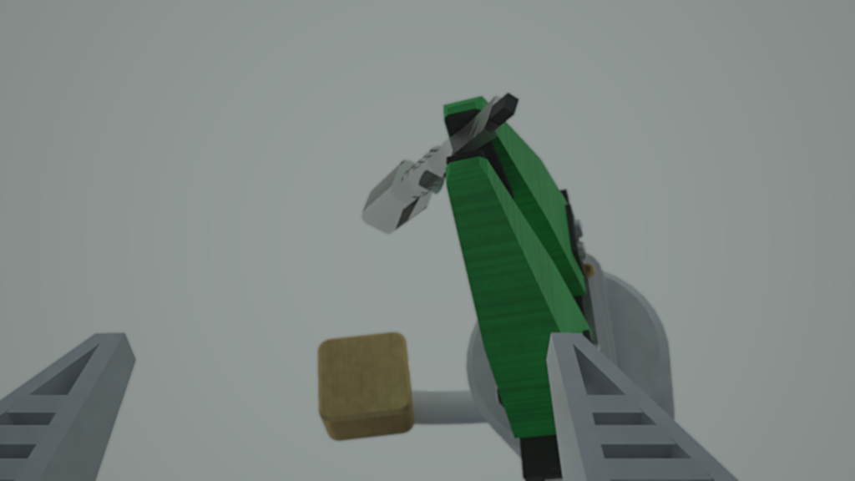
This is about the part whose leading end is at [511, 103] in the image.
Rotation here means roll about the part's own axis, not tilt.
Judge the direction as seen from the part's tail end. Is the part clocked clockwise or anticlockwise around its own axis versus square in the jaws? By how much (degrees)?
Anticlockwise, 14.3°

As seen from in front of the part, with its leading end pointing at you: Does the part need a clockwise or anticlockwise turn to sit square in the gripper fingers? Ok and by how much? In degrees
Anticlockwise, 14.3°

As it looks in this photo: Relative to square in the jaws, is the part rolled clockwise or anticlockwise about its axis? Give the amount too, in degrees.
Clockwise, 14.3°
